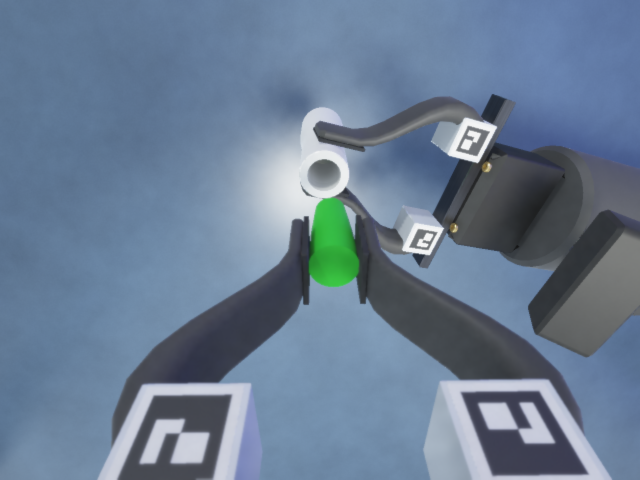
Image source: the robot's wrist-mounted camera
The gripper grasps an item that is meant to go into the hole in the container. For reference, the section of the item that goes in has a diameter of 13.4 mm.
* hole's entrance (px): x=324, y=175
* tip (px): x=330, y=211
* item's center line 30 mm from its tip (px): x=333, y=258
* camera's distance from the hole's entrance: 15.5 cm
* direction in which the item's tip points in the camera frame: [-0.01, -0.52, 0.86]
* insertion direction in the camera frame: [-0.01, -0.52, 0.86]
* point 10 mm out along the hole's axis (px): x=324, y=184
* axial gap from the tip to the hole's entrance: 0.027 m
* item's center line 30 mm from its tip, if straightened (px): x=333, y=258
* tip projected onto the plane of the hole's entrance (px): x=328, y=182

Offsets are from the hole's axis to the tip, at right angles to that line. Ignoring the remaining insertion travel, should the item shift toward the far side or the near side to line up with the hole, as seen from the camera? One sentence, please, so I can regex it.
It should shift toward the near side.

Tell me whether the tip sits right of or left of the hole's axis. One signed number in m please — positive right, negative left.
0.002

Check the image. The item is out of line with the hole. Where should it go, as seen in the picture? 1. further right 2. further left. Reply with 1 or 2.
2

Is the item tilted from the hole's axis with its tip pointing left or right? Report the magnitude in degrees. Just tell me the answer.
0°
